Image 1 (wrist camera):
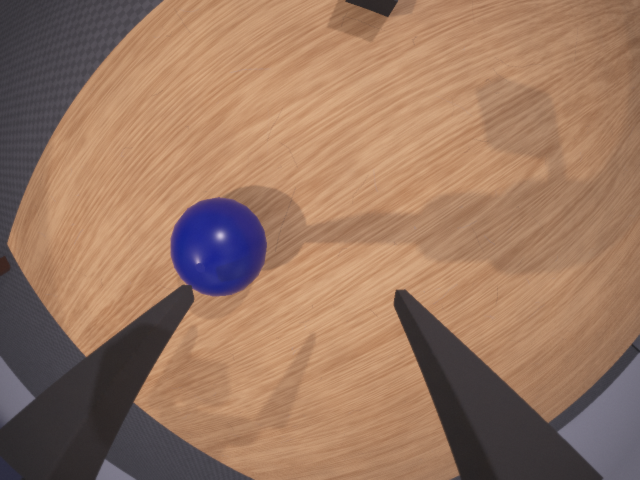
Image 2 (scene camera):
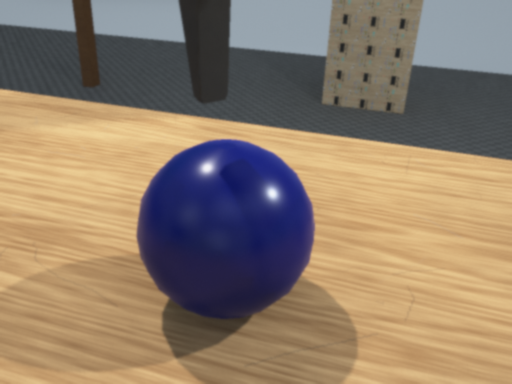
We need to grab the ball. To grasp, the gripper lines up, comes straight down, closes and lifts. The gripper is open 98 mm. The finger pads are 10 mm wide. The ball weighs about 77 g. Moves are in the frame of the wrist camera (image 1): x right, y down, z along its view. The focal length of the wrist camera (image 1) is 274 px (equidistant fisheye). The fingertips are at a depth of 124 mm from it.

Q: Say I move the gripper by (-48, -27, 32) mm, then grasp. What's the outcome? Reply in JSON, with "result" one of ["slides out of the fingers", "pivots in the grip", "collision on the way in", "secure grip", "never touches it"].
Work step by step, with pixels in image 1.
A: Open fingertips: (149, 237) and (297, 239)
Their height above the table: 39 mm
Way in: clear.
The fingers overlap it by 23 mm from their tips.
Width at the pads: 58 mm
Once gripped, the pads press on it about 15° from head-on.
Weight: about 77 g
Center of mass: (218, 246), 8 mm horizontally from the middle of where it's gripped
The pads can hold that.
Answer: {"result": "secure grip"}

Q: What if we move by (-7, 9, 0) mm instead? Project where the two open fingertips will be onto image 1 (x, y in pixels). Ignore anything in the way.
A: (182, 309) and (379, 315)

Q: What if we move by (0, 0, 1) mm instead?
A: (194, 292) and (394, 296)

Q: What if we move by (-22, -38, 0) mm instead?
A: (155, 216) and (348, 216)

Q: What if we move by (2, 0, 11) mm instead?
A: (205, 288) and (392, 292)

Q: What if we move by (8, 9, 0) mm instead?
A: (209, 311) and (410, 314)

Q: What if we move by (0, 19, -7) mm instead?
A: (190, 333) and (395, 339)

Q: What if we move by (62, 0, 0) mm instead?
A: (320, 296) and (499, 289)

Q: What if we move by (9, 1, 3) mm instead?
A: (211, 294) and (410, 296)
